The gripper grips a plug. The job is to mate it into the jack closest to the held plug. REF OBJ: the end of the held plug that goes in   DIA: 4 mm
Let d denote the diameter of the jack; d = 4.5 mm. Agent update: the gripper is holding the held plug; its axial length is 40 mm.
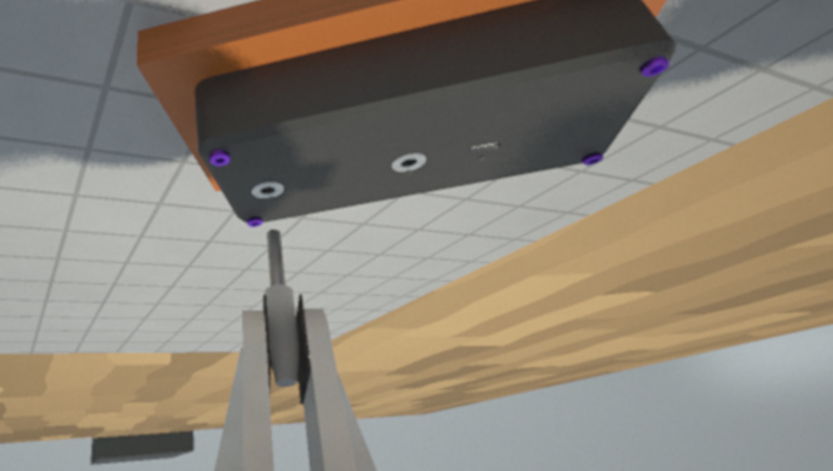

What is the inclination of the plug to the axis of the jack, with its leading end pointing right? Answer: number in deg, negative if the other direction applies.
2
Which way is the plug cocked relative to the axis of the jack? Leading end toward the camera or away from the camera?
away
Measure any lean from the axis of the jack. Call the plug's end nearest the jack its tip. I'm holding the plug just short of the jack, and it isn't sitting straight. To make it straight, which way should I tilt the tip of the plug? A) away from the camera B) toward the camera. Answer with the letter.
B
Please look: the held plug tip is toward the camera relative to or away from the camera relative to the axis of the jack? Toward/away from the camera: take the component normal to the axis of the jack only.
away
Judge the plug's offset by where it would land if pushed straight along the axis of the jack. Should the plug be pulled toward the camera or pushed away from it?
pulled
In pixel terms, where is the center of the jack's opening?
(267, 190)
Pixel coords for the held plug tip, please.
(273, 231)
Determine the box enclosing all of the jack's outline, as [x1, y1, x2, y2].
[259, 186, 275, 194]
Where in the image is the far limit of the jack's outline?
(268, 194)
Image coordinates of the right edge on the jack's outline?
(275, 189)
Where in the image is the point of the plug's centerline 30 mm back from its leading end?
(282, 339)
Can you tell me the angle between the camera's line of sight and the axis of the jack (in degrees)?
62 degrees
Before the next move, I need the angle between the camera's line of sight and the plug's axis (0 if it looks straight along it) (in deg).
56 degrees
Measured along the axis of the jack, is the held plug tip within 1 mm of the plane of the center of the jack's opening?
no
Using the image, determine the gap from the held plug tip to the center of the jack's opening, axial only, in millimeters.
11.8 mm
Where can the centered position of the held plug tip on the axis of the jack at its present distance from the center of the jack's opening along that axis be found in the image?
(273, 228)
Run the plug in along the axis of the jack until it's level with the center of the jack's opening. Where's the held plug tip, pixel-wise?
(268, 193)
